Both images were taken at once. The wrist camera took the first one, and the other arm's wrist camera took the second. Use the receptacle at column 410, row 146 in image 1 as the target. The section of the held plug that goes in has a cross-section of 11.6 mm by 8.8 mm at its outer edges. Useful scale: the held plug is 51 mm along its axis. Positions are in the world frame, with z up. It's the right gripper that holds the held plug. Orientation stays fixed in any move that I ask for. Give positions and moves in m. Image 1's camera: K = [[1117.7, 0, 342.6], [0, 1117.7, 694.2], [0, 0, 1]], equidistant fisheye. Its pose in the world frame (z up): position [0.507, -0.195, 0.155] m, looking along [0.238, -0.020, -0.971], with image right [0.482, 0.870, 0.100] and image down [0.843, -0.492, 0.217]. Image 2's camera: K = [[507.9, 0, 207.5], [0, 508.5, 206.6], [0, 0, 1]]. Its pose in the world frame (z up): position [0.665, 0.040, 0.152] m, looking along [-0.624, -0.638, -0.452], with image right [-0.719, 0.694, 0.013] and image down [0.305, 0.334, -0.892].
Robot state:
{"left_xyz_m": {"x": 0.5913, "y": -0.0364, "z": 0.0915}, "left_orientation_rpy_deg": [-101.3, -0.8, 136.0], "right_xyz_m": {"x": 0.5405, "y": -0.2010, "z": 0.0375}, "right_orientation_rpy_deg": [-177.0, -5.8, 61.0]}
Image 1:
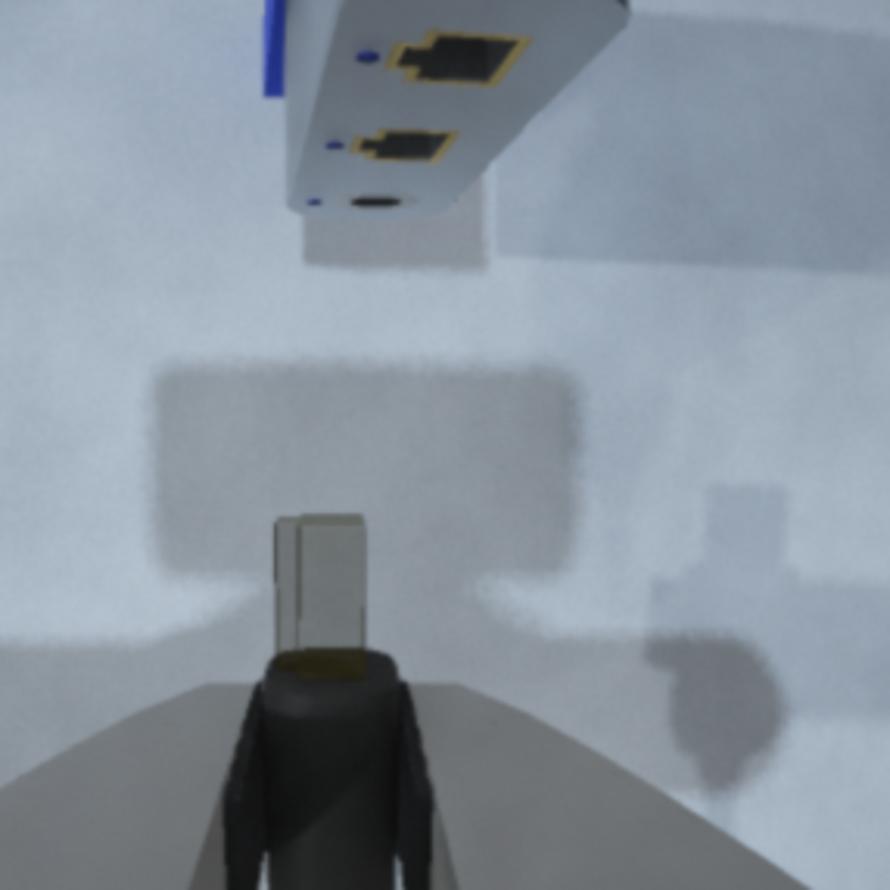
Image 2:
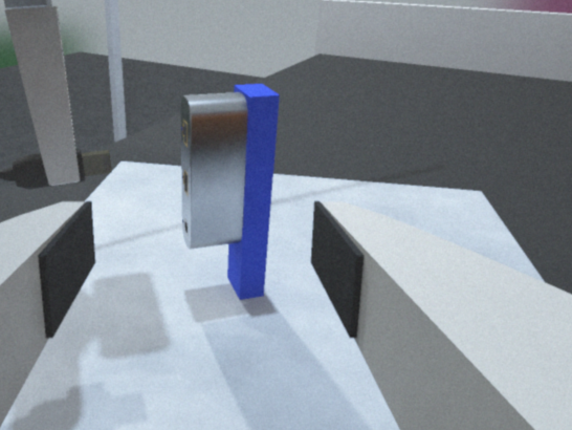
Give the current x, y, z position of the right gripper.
{"x": 0.5405, "y": -0.2010, "z": 0.0375}
